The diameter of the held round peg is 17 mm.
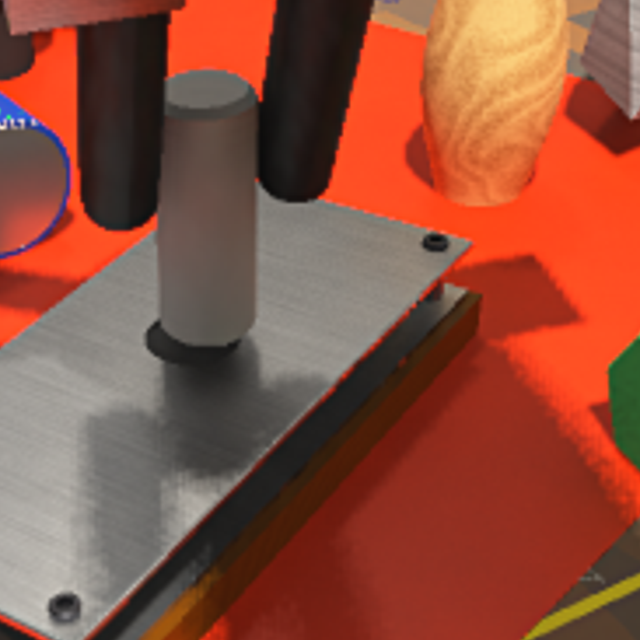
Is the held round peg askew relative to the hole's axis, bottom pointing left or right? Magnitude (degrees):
0°
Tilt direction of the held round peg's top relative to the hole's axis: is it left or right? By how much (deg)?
0°
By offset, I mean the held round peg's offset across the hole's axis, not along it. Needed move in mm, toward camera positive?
-1.7 mm
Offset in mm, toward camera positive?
1.7 mm
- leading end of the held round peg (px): [208, 324]
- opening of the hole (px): [192, 337]
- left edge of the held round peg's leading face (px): [168, 325]
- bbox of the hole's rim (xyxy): [144, 310, 241, 365]
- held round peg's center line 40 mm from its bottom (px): [204, 112]
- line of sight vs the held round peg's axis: 56°
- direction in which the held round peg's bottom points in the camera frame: [0.06, 0.75, 0.66]
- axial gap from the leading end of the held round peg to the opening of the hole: 3.8 mm
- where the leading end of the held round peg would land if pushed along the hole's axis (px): [208, 341]
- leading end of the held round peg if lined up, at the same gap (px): [192, 319]
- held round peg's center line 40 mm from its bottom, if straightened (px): [202, 112]
